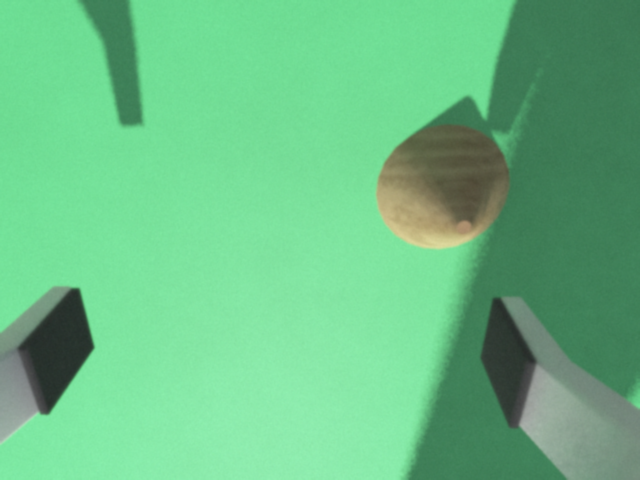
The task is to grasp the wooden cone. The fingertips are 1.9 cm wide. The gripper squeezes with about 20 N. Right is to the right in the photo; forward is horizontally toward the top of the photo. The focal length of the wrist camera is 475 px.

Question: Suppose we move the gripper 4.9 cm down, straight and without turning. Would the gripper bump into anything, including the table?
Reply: Yes.
